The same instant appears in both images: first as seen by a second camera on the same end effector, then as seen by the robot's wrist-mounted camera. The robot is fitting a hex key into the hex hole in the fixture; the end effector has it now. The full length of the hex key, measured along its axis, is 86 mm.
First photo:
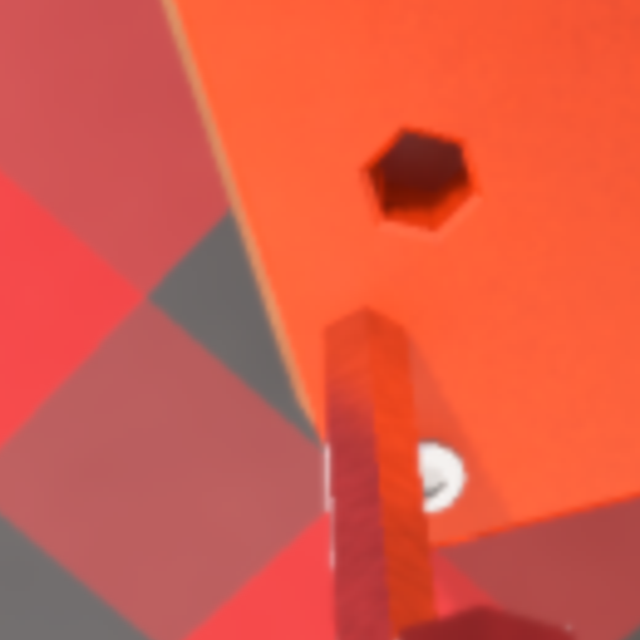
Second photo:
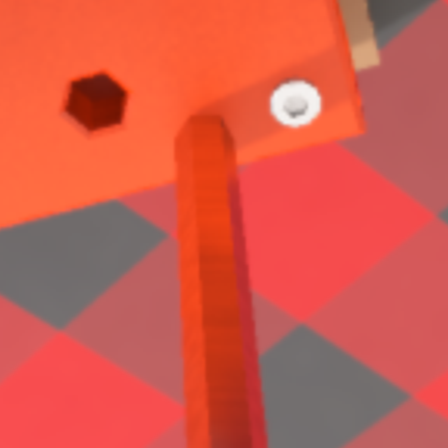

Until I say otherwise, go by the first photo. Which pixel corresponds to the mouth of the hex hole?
(421, 185)
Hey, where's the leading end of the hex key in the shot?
(363, 346)
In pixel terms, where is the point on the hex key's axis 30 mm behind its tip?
(383, 604)
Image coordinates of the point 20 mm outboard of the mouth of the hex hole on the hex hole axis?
(420, 328)
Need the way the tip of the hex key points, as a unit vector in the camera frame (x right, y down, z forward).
[0.02, -0.52, 0.85]
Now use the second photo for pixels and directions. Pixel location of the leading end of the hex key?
(204, 137)
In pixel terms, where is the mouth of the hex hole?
(97, 104)
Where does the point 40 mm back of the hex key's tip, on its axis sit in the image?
(221, 369)
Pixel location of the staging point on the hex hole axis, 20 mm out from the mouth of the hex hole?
(89, 215)
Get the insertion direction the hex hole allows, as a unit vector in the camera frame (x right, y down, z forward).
[0.03, -0.57, 0.82]
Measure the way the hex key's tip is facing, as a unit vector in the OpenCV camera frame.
[0.02, -0.52, 0.85]
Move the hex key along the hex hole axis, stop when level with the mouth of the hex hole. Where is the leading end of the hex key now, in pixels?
(204, 136)
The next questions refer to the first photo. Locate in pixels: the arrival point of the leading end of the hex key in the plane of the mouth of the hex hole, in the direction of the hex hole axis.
(364, 345)
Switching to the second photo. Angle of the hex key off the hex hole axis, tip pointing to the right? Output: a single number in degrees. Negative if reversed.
-1
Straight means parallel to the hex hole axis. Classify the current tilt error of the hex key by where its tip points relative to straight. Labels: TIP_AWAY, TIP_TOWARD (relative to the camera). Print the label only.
TIP_AWAY
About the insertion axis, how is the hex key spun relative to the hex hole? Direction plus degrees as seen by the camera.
CW 18°
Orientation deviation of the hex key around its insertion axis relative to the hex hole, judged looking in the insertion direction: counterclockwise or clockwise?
clockwise
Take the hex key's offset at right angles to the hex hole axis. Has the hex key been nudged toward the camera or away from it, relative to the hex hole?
Away from it
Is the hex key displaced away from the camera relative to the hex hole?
Yes
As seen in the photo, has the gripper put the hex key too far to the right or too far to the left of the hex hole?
It has put it too far to the right.
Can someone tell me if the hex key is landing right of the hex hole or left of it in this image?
It's landing right of it.
